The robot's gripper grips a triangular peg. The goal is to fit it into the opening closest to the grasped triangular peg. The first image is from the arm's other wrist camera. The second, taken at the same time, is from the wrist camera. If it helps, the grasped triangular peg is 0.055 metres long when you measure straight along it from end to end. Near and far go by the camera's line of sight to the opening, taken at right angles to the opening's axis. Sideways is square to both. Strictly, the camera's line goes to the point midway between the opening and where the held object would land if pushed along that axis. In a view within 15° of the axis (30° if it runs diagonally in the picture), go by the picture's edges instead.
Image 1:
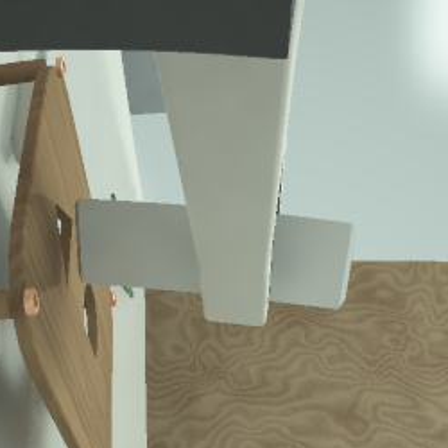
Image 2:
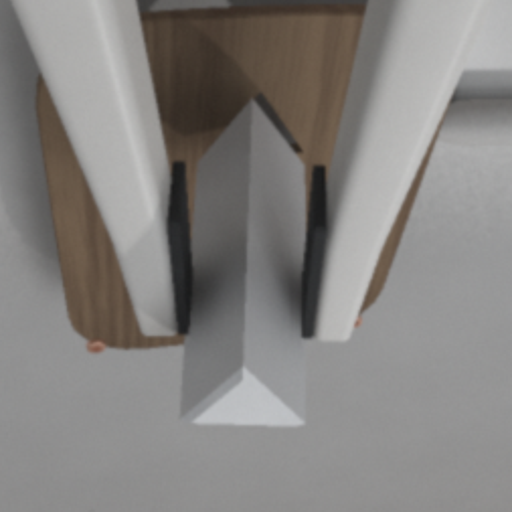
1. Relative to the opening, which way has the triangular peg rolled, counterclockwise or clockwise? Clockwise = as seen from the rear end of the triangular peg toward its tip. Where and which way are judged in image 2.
counterclockwise
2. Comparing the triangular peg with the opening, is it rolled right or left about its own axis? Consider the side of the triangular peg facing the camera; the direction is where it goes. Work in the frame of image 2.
left
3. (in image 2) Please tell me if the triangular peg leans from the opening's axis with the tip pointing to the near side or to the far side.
far side
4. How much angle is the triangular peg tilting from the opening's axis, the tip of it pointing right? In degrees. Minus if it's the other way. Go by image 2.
10.5
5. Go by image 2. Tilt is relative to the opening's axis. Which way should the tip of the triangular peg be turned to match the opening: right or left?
Left
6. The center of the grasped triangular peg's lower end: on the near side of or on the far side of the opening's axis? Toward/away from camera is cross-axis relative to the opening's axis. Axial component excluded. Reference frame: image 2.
near side
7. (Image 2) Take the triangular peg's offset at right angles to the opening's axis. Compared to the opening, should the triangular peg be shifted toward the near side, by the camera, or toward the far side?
Toward the far side, 4 mm.
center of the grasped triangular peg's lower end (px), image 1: [82, 230]
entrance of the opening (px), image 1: [65, 237]
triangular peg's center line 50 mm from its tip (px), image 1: [325, 252]
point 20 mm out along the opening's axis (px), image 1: [158, 229]
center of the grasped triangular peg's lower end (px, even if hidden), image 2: [251, 138]
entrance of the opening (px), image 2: [255, 135]
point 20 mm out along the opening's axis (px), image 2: [275, 217]
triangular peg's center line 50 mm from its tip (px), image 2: [243, 381]
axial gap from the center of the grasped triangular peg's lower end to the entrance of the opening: 0.005 m
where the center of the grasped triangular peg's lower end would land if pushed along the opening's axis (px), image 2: [247, 121]
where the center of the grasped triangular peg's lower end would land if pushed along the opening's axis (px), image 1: [61, 232]
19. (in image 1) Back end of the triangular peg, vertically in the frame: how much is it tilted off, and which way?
8.1°, down
